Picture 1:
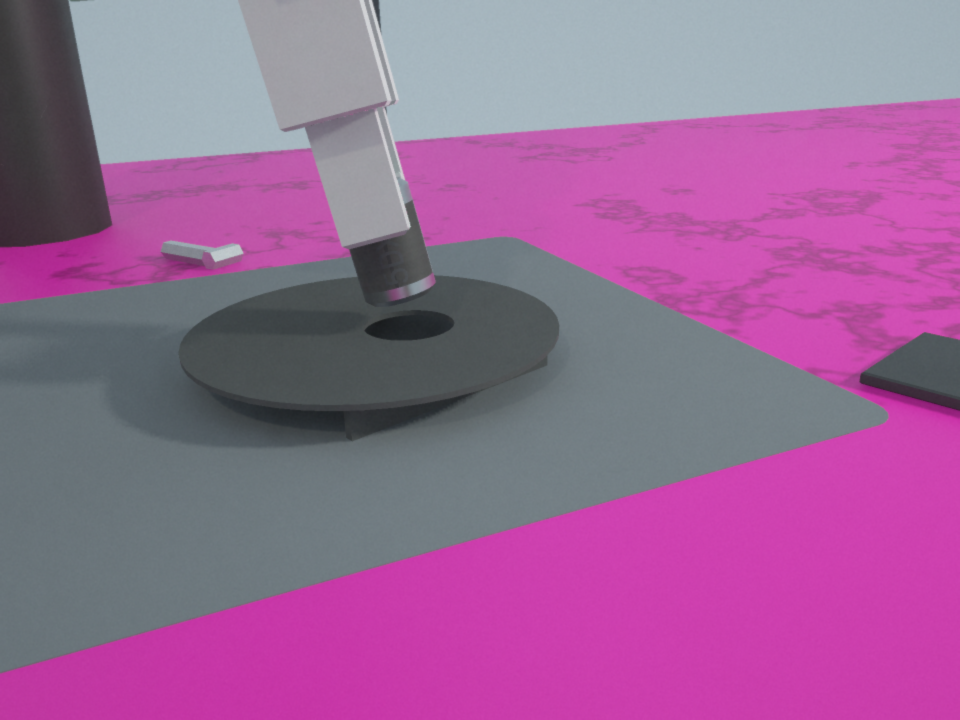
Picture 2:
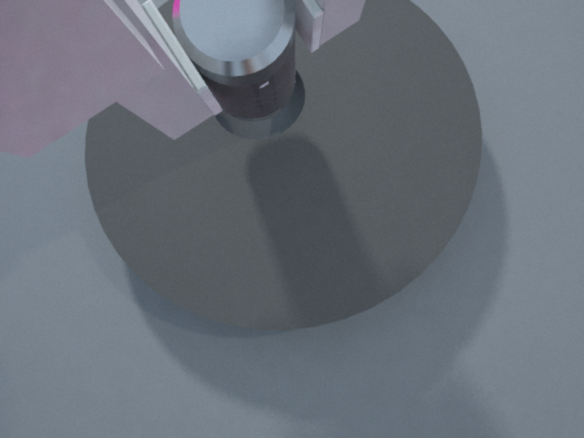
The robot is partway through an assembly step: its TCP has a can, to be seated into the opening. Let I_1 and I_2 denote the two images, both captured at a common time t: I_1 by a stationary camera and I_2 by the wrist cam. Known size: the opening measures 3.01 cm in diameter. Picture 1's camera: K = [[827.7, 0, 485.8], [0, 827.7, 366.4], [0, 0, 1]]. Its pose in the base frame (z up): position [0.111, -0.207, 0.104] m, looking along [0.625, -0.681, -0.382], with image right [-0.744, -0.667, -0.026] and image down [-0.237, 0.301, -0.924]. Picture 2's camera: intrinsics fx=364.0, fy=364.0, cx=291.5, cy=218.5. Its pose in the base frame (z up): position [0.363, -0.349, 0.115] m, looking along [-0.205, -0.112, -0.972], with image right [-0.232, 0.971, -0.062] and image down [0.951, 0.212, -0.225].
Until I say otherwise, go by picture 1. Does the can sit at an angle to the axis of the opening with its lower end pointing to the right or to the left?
right
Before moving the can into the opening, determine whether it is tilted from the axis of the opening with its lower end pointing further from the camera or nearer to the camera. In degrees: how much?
5° nearer
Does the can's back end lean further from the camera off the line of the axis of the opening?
yes
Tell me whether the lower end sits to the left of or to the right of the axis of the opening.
left
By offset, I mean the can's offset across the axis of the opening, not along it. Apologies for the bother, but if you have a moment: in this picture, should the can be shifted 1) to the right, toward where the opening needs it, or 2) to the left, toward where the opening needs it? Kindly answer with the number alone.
1
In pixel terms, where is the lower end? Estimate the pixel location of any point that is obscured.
(402, 296)
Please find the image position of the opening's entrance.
(408, 324)
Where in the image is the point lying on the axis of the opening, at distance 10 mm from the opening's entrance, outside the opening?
(407, 295)
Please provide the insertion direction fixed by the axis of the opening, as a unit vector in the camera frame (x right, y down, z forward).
[0.03, 0.92, 0.38]
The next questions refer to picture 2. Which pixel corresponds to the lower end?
(254, 82)
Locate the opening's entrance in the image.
(257, 95)
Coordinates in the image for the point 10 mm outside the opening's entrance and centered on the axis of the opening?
(252, 76)
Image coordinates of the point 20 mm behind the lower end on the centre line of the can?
(244, 50)
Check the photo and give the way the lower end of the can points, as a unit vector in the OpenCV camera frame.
[0.01, 0.00, 1.00]
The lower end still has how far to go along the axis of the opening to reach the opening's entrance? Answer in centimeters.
1.0 cm
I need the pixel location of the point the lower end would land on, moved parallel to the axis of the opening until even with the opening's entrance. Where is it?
(259, 100)
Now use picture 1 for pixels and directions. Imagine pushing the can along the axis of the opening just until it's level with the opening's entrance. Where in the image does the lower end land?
(404, 324)
